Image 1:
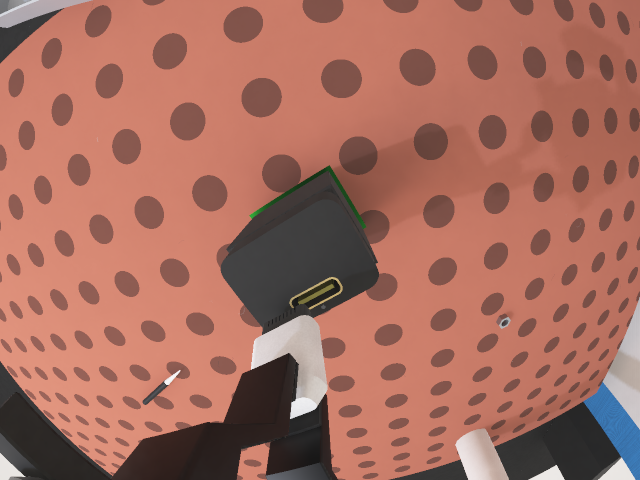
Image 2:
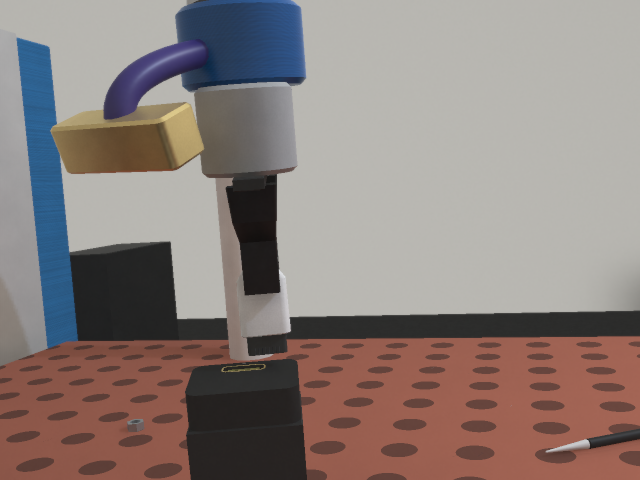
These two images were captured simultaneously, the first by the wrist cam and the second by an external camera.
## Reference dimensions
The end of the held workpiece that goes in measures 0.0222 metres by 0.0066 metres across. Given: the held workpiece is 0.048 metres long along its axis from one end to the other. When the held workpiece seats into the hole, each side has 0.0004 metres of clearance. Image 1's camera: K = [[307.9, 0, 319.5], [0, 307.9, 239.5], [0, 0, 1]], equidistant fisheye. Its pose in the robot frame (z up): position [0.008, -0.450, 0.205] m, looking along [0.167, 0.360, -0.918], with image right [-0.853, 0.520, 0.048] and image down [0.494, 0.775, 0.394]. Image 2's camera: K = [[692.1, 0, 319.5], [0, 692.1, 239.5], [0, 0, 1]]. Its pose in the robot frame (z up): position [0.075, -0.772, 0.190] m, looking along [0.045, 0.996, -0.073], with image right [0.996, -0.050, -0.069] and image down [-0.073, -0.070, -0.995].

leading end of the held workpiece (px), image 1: [286, 318]
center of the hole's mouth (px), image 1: [315, 295]
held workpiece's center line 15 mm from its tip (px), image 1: [286, 342]
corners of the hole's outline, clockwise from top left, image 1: [289, 301], [334, 277], [342, 289], [298, 313]
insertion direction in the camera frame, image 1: [0.01, -0.31, 0.95]
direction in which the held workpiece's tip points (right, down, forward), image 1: [-0.09, -0.41, 0.91]
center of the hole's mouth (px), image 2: [243, 368]
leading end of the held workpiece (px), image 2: [268, 353]
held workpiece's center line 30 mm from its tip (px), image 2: [262, 300]
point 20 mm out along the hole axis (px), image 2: [240, 334]
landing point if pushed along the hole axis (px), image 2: [269, 366]
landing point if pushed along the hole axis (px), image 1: [287, 309]
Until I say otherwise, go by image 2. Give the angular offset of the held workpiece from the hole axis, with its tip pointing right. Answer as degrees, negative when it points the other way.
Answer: 0.9
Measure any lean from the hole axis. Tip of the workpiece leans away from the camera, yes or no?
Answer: No
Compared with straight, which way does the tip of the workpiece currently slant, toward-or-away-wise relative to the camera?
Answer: Toward the camera
